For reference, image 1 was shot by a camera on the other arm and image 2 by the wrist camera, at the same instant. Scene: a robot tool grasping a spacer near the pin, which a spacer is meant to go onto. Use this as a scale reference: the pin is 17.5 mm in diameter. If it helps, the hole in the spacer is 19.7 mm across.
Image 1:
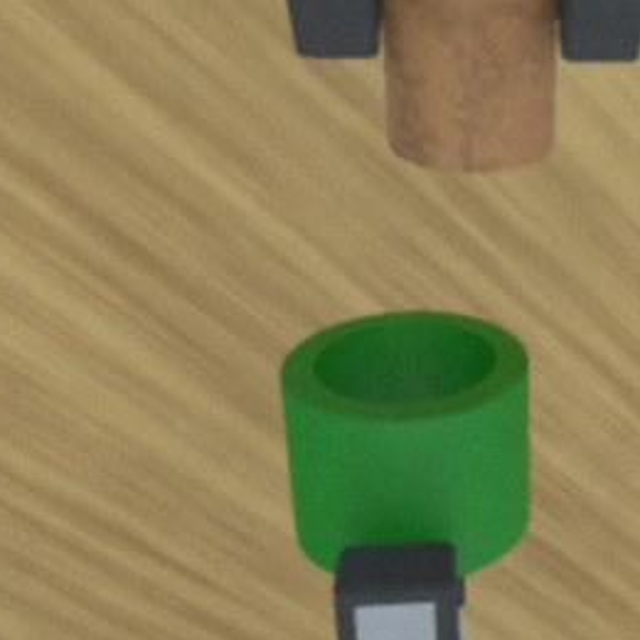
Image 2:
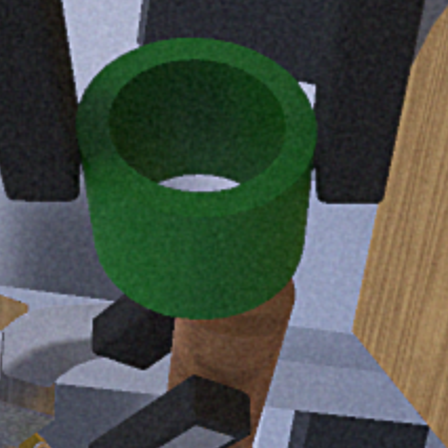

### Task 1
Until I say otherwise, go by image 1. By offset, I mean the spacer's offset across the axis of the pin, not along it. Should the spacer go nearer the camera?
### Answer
No
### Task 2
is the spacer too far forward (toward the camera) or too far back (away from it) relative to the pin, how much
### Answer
too far forward, 7.4 mm
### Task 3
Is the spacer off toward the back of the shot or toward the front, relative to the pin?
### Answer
Toward the front
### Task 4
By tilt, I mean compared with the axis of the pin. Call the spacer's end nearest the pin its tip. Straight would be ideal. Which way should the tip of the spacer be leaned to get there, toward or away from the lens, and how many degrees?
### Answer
Toward the lens, 5.6°
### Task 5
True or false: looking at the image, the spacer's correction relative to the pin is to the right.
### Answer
True
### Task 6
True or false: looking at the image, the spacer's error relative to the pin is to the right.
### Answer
False
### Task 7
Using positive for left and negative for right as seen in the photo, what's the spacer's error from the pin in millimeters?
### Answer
+7.5 mm
